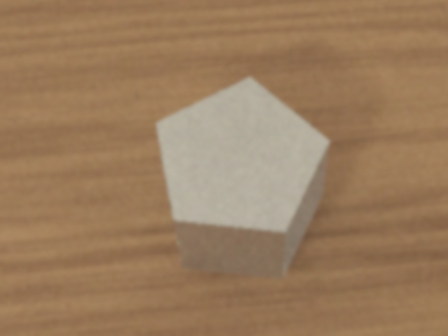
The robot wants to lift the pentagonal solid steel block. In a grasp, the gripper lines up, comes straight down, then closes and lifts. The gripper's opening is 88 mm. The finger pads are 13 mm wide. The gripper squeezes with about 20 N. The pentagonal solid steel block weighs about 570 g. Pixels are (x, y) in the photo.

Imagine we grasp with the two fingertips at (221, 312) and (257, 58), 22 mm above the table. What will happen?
It's held firmly, and lifts cleanly.
